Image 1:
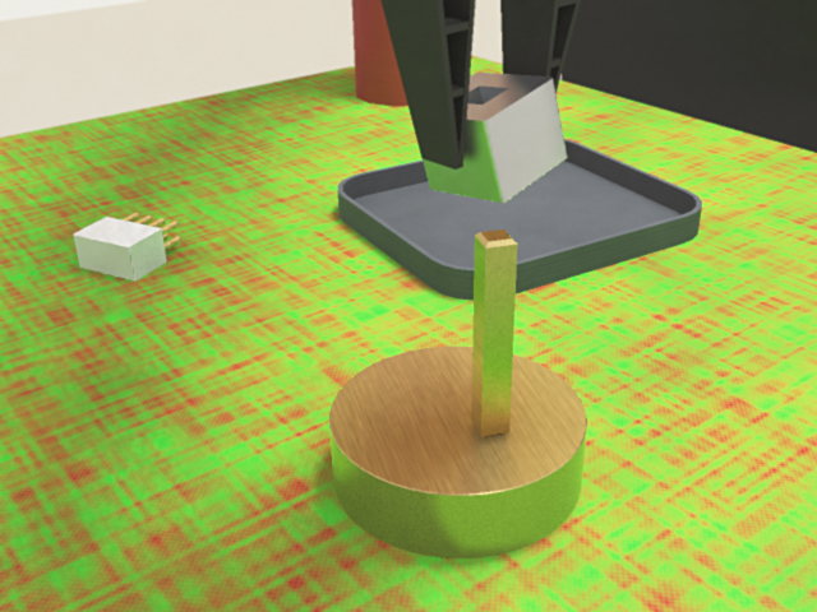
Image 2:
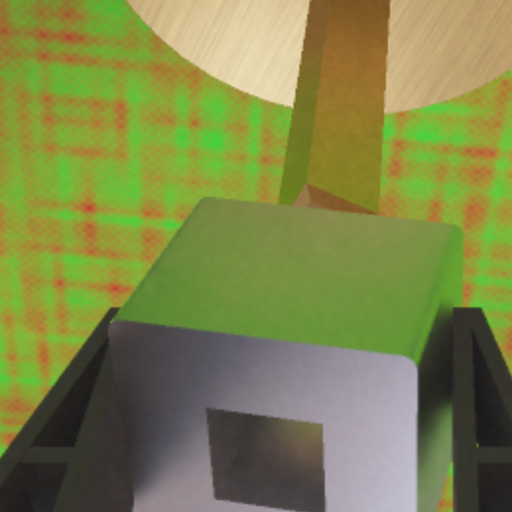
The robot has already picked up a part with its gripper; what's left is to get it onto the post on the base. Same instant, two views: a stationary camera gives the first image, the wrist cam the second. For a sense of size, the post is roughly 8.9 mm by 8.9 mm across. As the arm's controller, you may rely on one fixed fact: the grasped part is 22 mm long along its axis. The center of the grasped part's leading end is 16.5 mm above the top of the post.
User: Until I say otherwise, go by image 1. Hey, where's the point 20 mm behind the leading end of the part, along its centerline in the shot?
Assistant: (482,102)

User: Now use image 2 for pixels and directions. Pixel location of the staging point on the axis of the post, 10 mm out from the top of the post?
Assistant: (318,291)

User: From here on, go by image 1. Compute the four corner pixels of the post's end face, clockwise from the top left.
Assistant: (480,232), (503,229), (511,238), (488,241)

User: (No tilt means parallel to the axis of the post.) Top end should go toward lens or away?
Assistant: away

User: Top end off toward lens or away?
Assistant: toward

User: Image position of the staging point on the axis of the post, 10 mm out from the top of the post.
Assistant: (497,200)

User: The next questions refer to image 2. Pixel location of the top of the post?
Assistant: (324,233)

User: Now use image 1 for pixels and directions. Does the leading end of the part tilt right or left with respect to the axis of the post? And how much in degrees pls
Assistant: right, 13°

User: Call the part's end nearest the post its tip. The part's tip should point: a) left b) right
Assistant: a

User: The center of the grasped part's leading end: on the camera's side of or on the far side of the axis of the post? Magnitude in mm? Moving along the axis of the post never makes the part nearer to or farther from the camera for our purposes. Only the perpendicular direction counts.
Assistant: far side, 2 mm

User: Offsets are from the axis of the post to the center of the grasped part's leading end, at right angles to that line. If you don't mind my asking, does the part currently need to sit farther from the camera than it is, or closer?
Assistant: closer

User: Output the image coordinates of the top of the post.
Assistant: (495,235)

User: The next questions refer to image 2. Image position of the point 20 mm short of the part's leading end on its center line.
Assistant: (273,448)

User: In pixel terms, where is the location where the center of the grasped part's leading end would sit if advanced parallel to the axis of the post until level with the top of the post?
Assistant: (341,222)

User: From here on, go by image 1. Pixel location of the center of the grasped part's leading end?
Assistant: (498,173)

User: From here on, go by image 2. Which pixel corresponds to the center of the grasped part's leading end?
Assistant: (332,322)

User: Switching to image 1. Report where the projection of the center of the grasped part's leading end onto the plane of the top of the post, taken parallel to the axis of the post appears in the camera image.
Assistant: (496,231)

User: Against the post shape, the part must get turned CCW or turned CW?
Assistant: CW

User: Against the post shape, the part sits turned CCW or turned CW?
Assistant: CCW

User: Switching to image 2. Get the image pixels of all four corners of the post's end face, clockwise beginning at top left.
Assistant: (310,201), (363,223), (337,263), (285,242)

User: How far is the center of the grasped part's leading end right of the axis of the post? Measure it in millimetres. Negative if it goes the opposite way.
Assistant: 2

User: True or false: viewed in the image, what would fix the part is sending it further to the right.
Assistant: False
